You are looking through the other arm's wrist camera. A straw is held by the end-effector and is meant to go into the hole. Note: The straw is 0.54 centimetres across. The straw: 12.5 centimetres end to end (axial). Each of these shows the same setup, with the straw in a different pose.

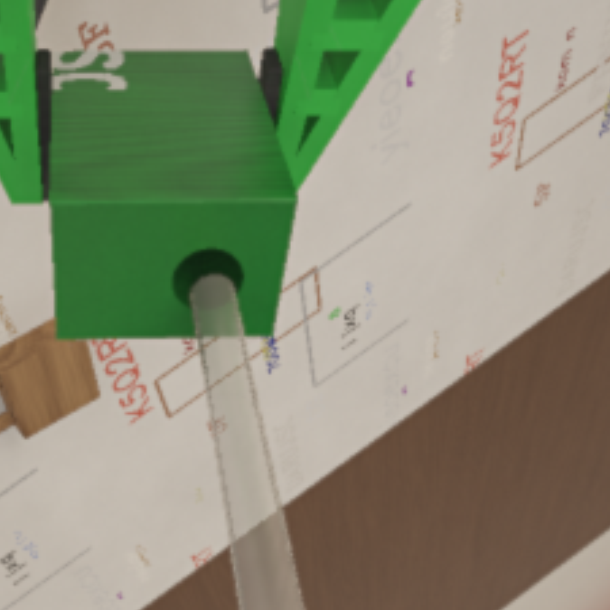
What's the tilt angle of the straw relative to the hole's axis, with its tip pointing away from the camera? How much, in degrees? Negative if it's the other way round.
0

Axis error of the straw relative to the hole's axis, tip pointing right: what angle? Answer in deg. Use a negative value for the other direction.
0

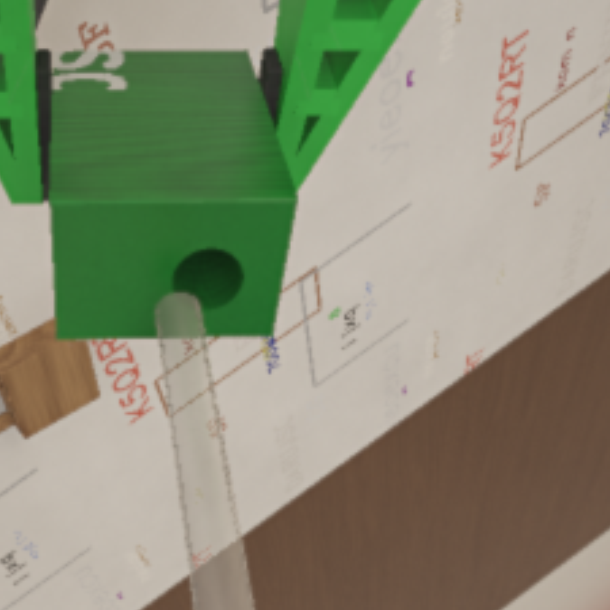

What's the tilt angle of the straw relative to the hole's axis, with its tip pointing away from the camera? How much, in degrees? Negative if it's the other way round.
-5

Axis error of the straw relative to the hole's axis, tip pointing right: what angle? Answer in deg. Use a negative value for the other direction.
0

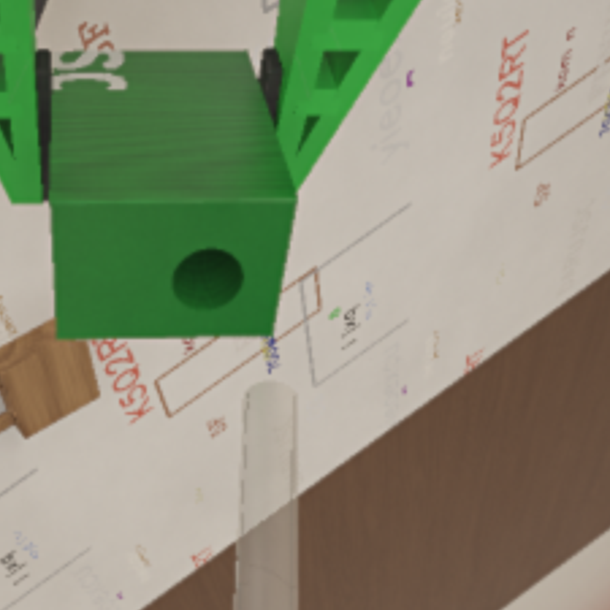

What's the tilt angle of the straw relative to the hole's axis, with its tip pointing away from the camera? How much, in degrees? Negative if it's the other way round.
-8

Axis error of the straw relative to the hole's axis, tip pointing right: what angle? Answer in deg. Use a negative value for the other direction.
11

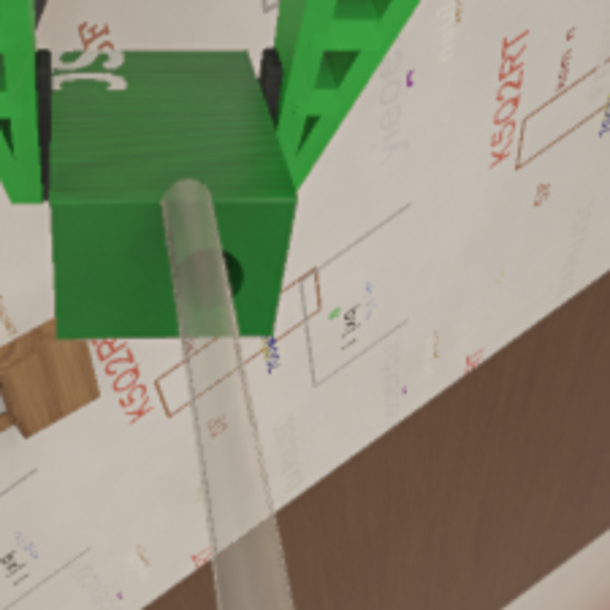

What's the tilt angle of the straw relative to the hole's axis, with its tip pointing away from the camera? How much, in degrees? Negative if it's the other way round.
-4

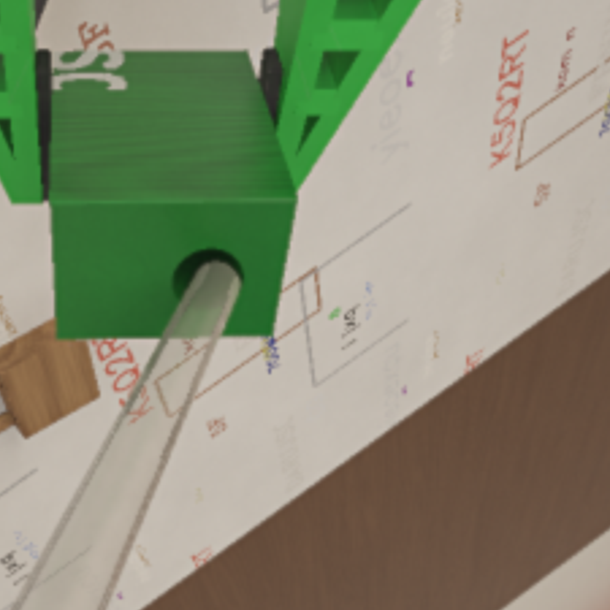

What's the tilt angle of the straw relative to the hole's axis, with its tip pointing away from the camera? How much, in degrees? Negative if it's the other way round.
18

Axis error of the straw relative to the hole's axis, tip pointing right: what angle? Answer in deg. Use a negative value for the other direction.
13

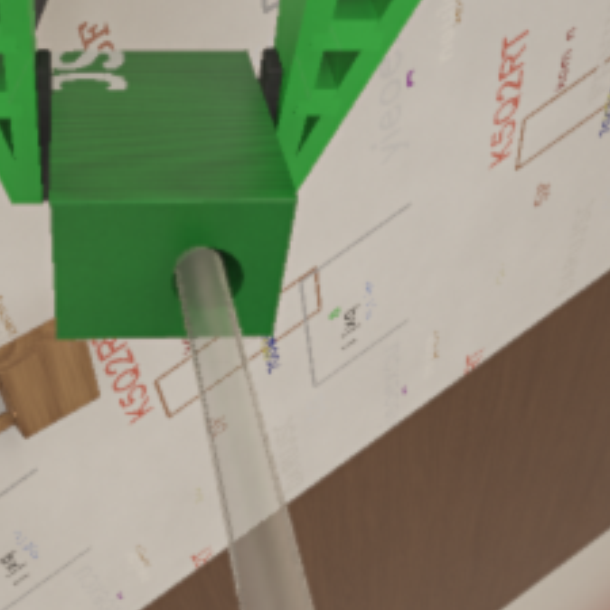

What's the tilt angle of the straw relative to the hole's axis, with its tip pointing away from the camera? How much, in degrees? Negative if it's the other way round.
1

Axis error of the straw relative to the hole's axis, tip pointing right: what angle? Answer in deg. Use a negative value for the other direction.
-2

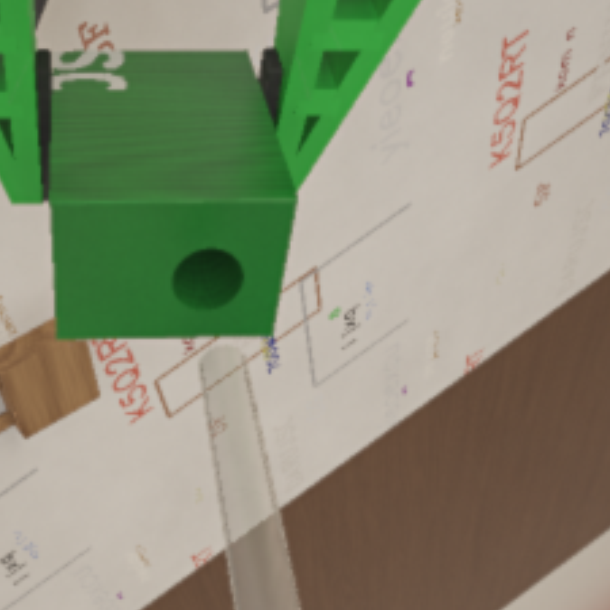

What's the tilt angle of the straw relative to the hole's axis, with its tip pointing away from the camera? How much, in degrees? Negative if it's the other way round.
0

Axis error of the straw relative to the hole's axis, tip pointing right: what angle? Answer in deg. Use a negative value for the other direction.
0
